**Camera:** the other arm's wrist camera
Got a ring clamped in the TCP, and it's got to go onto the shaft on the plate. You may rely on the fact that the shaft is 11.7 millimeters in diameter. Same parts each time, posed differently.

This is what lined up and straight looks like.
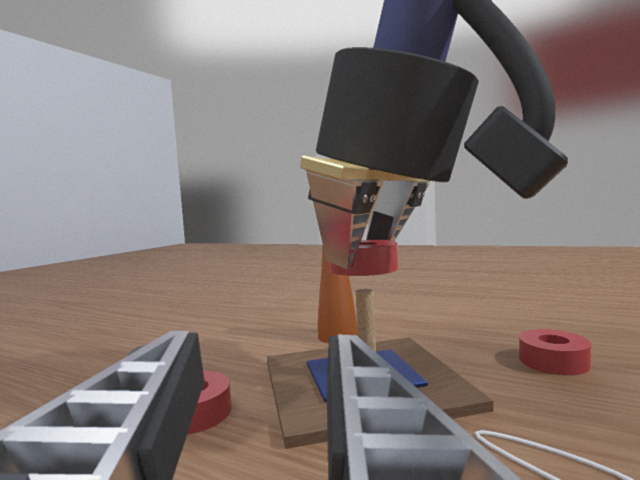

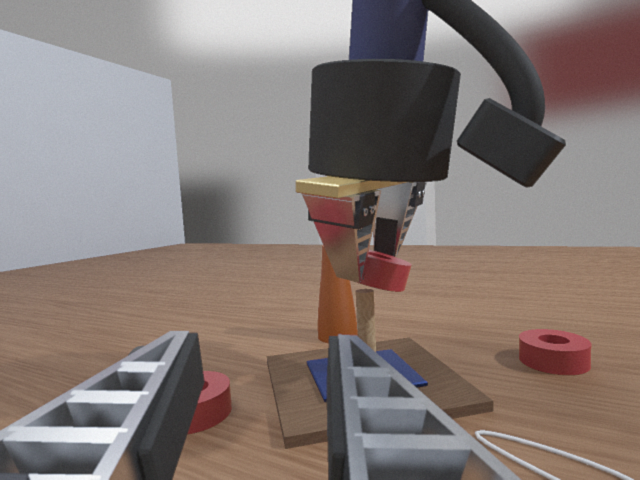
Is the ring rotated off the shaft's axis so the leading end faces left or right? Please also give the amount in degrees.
Left, 17°
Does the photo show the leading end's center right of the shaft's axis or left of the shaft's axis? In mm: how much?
Right, 4 mm
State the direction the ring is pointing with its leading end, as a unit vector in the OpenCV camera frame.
[-0.24, 0.96, 0.10]

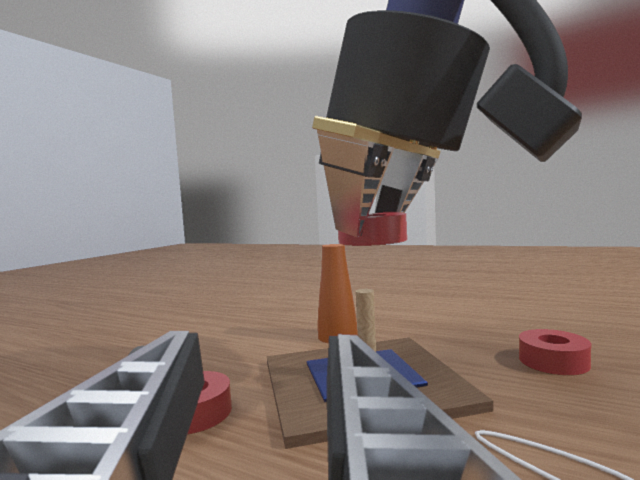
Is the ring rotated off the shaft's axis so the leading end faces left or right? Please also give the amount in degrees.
Right, 1°
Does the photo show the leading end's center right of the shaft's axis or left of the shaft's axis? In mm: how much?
Right, 6 mm
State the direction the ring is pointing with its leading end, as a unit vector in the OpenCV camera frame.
[0.06, 0.99, 0.11]
